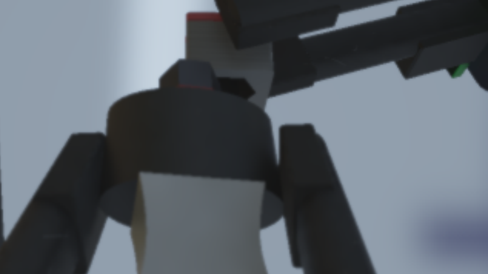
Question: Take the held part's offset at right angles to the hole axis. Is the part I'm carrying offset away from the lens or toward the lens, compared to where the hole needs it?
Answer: It's offset toward the lens.

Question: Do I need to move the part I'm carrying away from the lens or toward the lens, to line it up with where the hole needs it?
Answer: I need to move it away from the lens.

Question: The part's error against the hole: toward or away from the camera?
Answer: Toward

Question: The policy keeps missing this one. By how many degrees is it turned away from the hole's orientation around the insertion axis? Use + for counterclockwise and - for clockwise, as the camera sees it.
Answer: -8.2°

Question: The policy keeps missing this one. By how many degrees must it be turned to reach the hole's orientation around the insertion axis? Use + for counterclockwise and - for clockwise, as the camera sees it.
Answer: 8.2°

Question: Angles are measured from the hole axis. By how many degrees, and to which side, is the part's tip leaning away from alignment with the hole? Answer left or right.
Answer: 1.9 degrees, left

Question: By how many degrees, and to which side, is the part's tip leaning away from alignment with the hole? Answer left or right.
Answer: 1.9 degrees, left

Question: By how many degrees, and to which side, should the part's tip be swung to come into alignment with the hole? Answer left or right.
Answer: 1.9 degrees, right

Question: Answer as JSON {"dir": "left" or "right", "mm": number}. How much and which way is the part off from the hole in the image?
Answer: {"dir": "left", "mm": 11.8}

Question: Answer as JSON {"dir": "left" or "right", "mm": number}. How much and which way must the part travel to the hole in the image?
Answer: {"dir": "right", "mm": 11.8}

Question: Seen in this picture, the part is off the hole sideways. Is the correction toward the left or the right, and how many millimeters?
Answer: Toward the right, 11.8 mm

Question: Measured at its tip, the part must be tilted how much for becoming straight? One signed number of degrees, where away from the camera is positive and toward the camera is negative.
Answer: -12.4°
